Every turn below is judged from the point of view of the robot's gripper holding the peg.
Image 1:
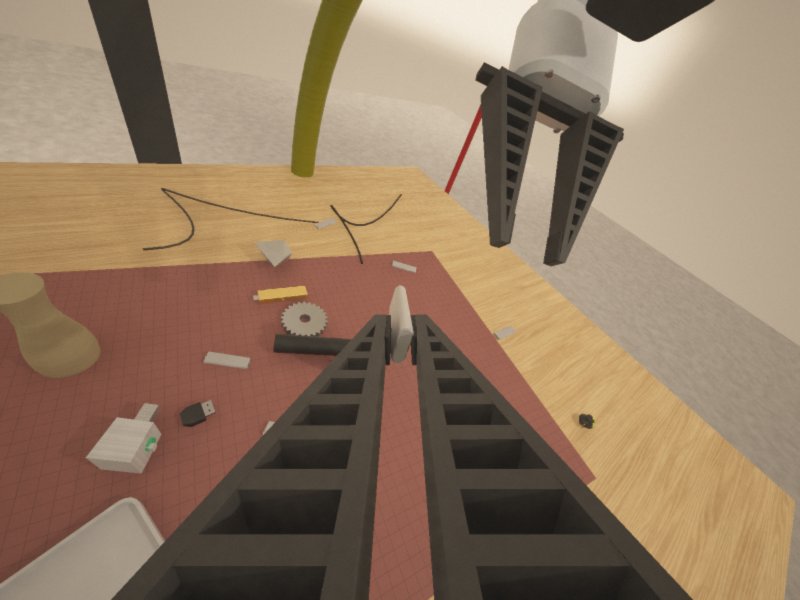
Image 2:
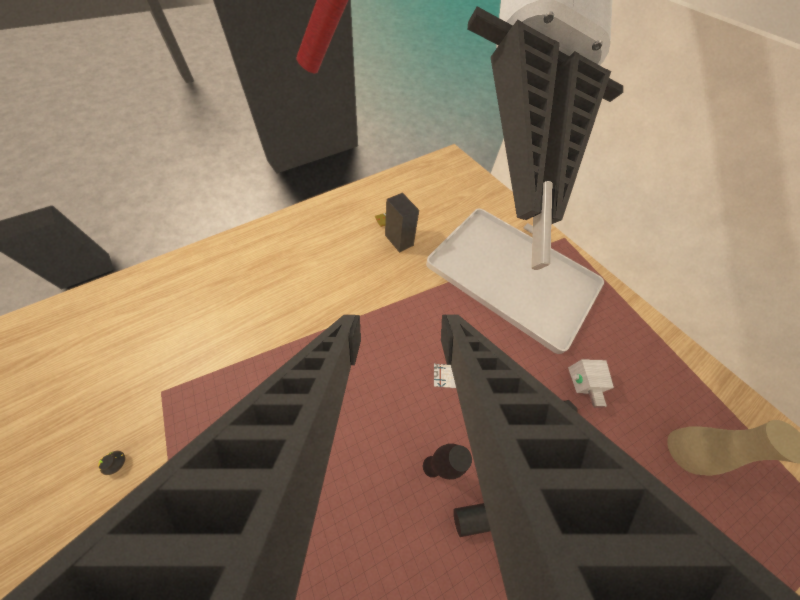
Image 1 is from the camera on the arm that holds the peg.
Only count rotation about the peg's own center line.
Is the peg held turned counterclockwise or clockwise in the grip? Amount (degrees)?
Clockwise, 17.0 deg
